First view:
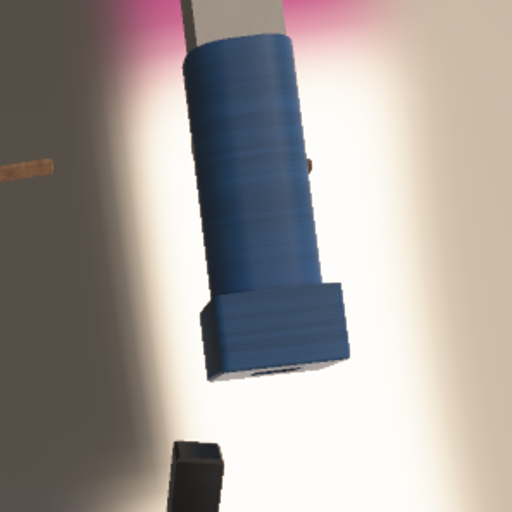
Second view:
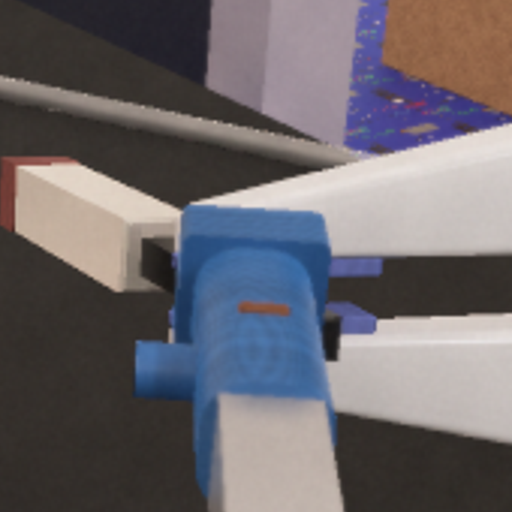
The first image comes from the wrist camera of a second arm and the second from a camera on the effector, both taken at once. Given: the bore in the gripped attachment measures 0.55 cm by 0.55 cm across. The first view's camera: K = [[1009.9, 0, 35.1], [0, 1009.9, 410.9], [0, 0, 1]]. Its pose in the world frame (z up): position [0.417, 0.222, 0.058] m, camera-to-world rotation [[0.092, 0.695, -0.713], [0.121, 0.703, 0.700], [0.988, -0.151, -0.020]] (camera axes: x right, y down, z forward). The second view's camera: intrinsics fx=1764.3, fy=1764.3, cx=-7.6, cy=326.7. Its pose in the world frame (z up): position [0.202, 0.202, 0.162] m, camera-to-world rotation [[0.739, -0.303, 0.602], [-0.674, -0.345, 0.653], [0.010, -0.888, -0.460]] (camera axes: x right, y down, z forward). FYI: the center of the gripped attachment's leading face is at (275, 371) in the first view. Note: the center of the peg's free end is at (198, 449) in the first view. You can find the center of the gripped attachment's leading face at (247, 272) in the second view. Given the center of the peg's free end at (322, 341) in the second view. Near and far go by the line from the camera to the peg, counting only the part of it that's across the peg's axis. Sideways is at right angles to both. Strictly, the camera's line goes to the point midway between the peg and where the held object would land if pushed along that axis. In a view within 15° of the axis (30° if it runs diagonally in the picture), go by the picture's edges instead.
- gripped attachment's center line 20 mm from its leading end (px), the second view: (255, 357)
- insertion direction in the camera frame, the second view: [-0.34, -0.26, 0.90]
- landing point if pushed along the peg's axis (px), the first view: (269, 410)
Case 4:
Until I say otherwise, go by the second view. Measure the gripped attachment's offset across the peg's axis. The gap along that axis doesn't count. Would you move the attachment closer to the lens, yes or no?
No
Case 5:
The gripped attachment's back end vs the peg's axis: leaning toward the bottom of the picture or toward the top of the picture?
down
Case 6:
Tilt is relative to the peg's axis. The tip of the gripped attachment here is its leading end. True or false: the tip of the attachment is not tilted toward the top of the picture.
False
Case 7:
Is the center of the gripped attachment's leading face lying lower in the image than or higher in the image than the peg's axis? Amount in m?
0.003 m higher
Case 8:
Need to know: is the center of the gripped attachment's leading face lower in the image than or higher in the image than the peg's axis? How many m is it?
0.003 m higher
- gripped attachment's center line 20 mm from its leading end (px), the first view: (254, 203)
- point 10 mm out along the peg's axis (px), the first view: (208, 362)
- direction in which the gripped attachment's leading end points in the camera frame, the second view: [0.09, -0.42, 0.90]
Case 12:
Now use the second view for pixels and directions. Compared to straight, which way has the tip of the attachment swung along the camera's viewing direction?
Away from the camera
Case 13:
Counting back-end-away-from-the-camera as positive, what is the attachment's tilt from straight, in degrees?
-18 degrees
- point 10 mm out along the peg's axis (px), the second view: (371, 366)
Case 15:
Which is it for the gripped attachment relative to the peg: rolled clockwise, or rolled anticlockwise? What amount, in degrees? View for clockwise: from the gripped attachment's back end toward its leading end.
2° anticlockwise
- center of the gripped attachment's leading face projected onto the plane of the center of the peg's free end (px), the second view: (225, 261)
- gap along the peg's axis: 0.005 m
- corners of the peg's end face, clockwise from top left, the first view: (173, 438), (220, 441), (225, 461), (176, 458)
